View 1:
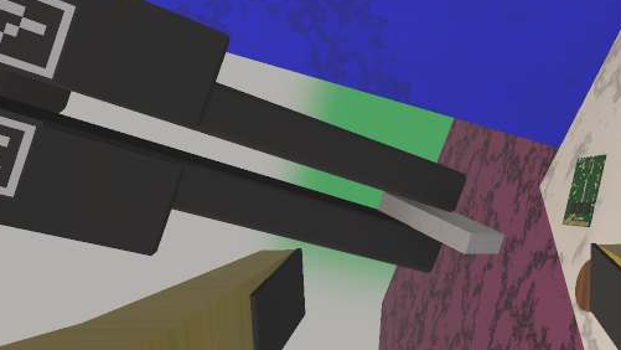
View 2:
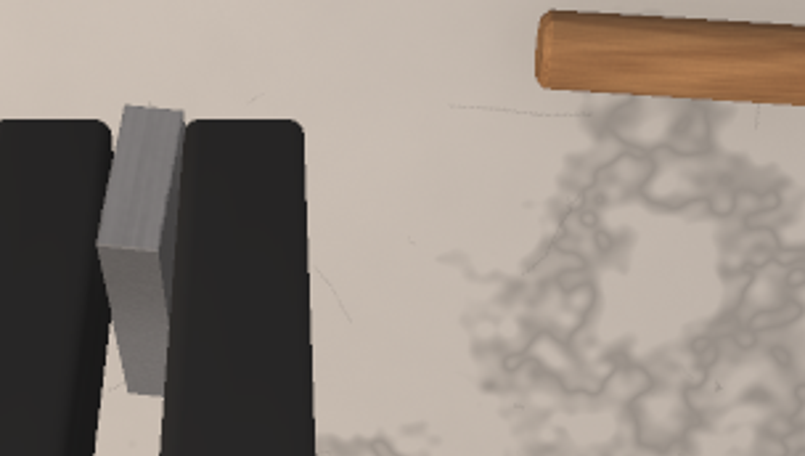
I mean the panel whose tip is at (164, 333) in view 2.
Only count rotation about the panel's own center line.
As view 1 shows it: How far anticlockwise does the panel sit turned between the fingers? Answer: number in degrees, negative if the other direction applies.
6.7
